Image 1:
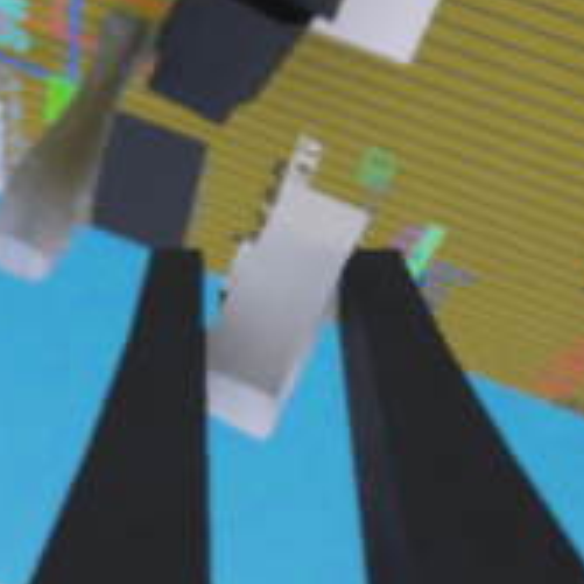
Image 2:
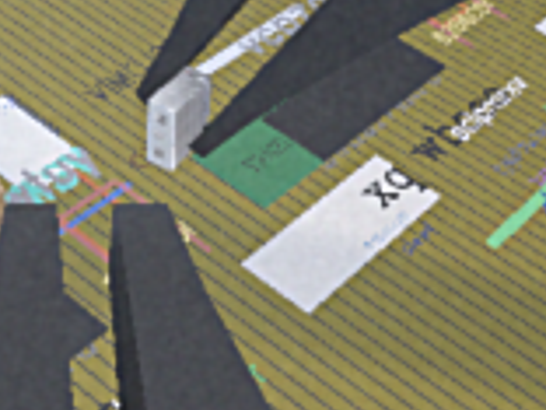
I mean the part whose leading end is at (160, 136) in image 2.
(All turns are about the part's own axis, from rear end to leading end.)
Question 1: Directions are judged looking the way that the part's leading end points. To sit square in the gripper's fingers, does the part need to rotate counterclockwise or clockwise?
counterclockwise
